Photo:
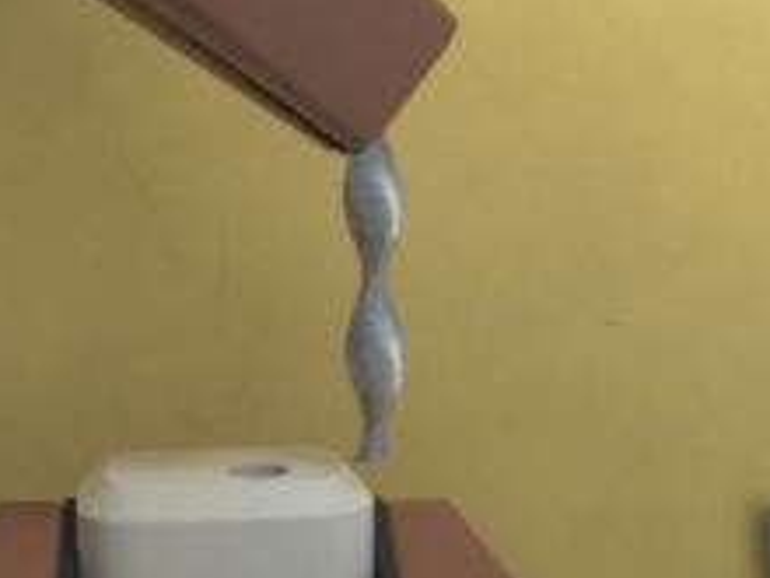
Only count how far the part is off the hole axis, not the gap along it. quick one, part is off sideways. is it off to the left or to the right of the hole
to the right
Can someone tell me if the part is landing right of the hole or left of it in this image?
It's landing right of it.
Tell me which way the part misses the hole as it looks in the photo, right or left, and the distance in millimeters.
Right, 9.6 millimeters
